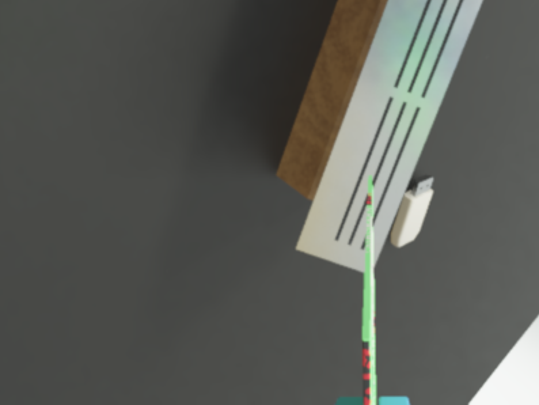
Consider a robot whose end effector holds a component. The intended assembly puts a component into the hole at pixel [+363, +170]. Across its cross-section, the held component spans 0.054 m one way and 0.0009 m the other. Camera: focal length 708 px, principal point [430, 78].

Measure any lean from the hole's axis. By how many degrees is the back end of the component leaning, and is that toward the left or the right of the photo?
2.5°, toward the right.
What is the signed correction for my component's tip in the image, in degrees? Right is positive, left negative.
2.5°
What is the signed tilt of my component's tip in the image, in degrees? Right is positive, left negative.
-2.5°
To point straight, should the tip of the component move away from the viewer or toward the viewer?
toward
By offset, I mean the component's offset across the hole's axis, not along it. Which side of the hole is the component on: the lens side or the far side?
the far side
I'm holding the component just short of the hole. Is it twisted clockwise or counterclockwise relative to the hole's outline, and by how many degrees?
Counterclockwise, 21.1 degrees.
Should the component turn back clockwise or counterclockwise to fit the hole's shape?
clockwise
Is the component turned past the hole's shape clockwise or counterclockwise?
counterclockwise
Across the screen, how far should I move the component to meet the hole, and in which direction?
8.4 mm to the left
